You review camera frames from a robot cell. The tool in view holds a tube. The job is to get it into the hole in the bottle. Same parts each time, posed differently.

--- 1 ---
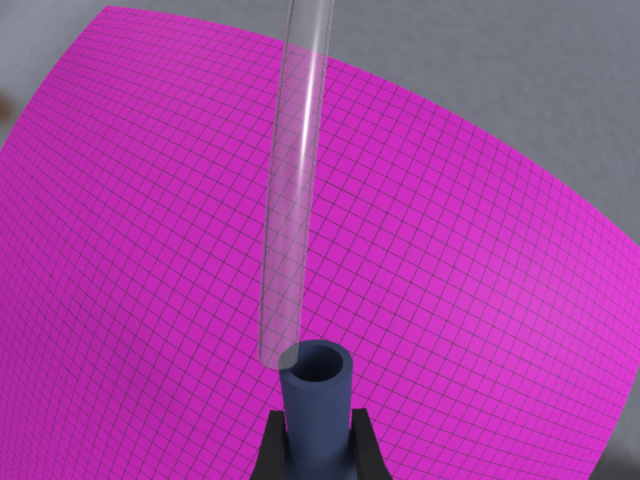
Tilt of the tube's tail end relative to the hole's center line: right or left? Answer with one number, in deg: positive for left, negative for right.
-8.1
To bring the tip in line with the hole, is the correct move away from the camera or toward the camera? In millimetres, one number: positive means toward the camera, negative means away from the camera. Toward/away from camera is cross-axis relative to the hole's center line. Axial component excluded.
1.1
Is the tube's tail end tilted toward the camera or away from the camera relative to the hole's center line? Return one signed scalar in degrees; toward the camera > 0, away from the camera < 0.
-9.7
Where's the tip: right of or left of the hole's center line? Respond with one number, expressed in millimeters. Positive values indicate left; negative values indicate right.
8.3
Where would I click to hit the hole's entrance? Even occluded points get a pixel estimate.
(315, 362)

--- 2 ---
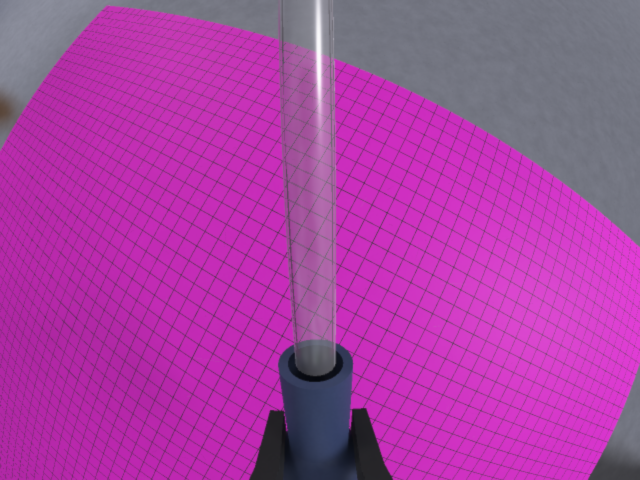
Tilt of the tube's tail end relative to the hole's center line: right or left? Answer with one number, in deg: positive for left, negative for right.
0.0
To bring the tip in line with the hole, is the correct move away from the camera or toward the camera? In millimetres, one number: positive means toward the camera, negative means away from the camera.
0.0
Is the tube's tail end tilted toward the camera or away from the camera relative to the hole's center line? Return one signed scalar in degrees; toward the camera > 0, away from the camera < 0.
0.0
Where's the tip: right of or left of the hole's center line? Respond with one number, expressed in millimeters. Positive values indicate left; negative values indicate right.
0.0
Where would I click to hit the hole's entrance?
(315, 362)

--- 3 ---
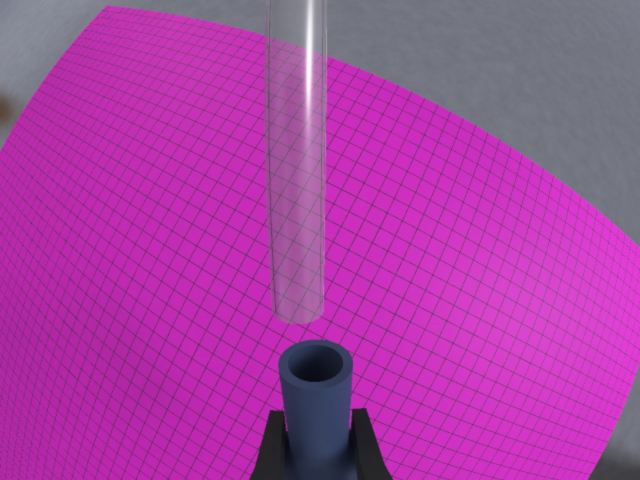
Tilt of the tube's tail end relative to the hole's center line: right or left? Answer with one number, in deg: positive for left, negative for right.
-1.7
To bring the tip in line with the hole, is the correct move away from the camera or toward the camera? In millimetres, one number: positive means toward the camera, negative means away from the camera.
-6.9
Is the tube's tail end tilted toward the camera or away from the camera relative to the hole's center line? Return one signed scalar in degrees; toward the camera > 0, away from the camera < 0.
-1.4
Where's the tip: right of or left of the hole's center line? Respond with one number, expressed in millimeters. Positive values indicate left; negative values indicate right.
2.9
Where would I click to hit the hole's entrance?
(315, 362)

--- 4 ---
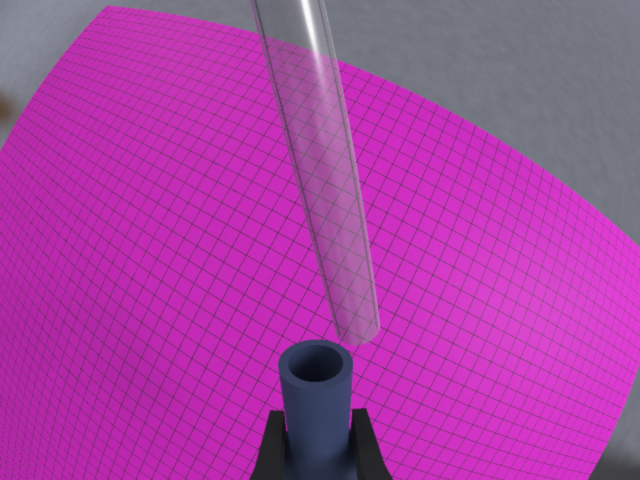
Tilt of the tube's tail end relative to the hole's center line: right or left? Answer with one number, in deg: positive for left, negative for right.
10.1
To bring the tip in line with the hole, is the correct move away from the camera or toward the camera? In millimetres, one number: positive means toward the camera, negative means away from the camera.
-2.0
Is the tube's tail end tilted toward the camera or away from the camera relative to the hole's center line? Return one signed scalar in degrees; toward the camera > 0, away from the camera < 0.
11.5
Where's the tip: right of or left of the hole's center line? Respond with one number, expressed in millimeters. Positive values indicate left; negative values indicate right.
-8.6
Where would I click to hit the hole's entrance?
(315, 362)

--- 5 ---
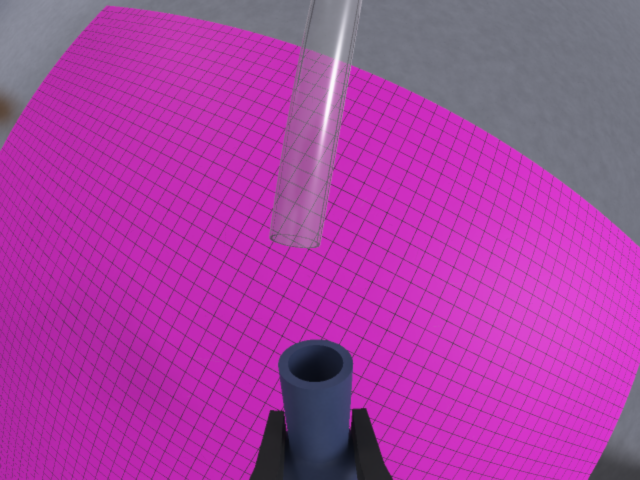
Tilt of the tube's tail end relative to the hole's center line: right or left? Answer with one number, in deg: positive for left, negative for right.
-11.2
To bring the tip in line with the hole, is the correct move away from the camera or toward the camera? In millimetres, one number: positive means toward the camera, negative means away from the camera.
-2.4
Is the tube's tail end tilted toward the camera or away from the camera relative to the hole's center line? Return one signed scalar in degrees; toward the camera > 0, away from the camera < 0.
-8.5
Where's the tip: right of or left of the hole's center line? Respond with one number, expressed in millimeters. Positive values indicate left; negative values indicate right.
2.9
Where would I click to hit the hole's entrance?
(315, 362)

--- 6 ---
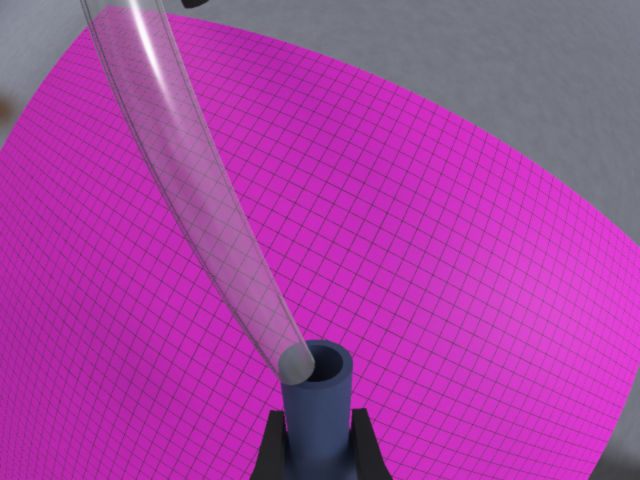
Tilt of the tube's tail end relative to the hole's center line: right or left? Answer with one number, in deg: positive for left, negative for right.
14.5
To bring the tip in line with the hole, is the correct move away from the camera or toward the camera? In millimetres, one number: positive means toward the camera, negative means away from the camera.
-3.9
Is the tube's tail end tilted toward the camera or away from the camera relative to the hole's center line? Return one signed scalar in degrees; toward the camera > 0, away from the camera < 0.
14.1
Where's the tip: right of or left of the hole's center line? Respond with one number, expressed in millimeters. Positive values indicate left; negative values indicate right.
4.6
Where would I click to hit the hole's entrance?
(315, 362)
